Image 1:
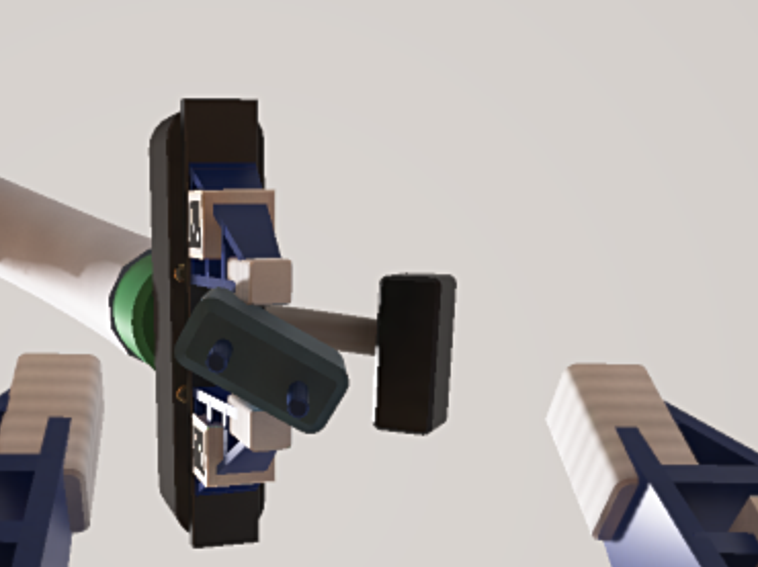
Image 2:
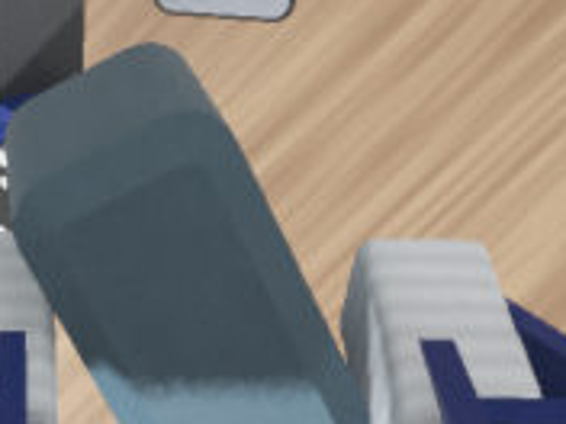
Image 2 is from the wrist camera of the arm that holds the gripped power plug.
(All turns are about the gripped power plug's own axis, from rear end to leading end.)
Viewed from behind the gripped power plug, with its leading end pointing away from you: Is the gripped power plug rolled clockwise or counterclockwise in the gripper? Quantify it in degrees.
30 deg counterclockwise
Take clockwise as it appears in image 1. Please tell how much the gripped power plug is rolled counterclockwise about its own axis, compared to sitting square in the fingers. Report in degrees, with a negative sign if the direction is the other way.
-30
